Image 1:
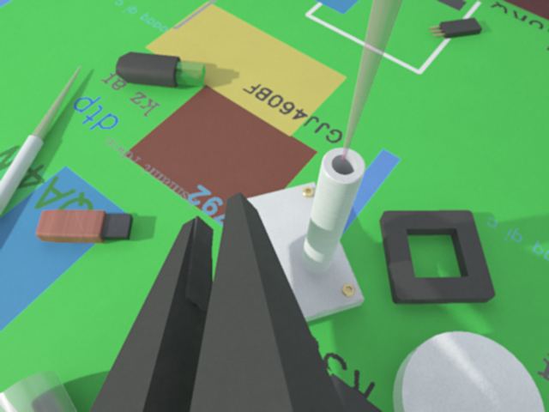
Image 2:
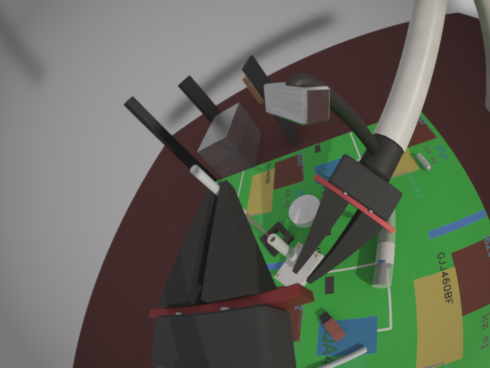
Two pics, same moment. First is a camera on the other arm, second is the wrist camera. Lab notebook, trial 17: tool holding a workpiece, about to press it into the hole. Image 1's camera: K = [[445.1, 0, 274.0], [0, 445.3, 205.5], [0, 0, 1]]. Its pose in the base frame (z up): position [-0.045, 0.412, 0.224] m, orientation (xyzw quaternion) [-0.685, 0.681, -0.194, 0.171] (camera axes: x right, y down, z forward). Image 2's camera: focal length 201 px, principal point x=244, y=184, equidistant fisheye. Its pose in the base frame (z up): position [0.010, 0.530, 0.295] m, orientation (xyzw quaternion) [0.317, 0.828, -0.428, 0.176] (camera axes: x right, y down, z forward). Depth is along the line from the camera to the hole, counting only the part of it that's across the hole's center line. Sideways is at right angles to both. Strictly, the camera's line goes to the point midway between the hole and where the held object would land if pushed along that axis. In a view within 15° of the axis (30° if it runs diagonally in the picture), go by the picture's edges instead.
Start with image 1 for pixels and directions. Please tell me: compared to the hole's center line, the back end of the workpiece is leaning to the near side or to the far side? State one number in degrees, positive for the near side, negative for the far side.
0
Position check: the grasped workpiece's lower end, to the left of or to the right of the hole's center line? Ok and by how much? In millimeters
left, 0.7 mm
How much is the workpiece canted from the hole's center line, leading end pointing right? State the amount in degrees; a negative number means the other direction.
0
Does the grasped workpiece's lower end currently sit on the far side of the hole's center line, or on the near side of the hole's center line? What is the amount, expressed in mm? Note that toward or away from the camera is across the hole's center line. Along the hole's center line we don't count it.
near side, 0.5 mm
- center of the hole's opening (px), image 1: x=343, y=164
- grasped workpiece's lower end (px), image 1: x=343, y=158
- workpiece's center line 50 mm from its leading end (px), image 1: x=384, y=10
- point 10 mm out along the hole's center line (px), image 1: x=349, y=144
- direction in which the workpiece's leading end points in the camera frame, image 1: [-0.03, 0.50, 0.86]
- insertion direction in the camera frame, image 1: [-0.03, 0.50, 0.87]
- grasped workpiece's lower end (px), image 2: x=271, y=237
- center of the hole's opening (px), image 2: x=272, y=238
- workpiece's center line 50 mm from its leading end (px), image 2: x=246, y=216
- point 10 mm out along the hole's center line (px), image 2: x=268, y=235
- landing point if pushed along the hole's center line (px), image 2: x=272, y=238
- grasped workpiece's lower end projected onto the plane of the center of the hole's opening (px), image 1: x=341, y=165
